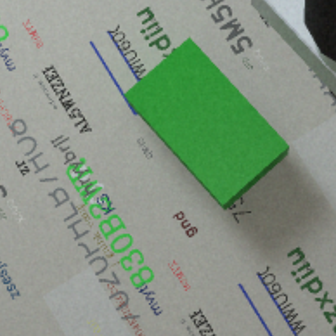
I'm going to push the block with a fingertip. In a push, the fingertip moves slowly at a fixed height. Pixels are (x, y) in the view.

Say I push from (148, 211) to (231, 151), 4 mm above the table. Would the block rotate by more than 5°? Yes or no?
Yes
